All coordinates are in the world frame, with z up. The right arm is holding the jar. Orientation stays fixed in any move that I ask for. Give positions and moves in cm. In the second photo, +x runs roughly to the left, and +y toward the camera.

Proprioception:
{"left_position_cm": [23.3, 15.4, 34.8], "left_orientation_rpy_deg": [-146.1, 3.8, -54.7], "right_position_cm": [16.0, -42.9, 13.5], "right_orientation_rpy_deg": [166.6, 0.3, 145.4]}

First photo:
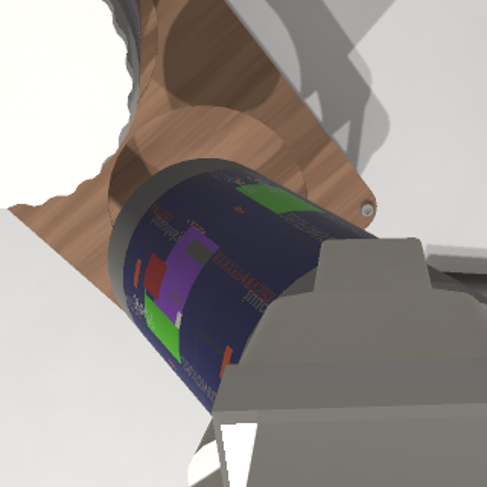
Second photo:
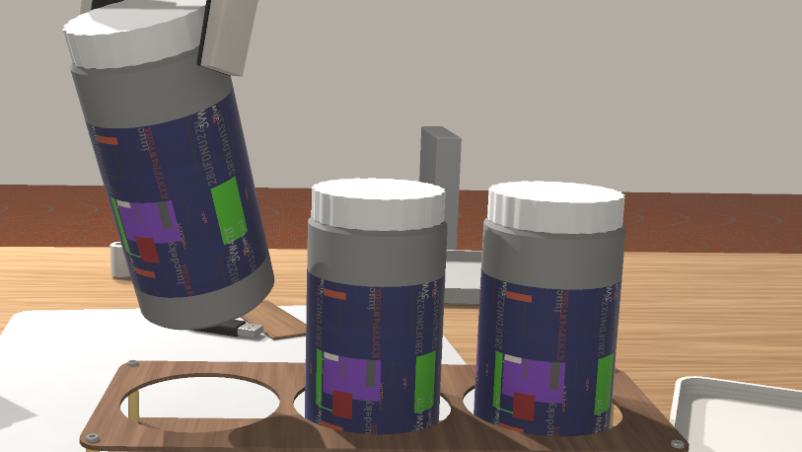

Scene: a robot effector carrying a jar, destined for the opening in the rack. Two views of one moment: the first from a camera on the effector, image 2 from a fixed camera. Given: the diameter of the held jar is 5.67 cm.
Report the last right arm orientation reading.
[166.6, 0.3, 145.4]
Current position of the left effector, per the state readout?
[23.3, 15.4, 34.8]
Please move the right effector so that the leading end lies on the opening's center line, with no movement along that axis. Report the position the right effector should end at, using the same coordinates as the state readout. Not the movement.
[16.3, -42.5, 13.5]
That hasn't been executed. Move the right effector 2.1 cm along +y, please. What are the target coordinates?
[16.0, -40.8, 13.5]
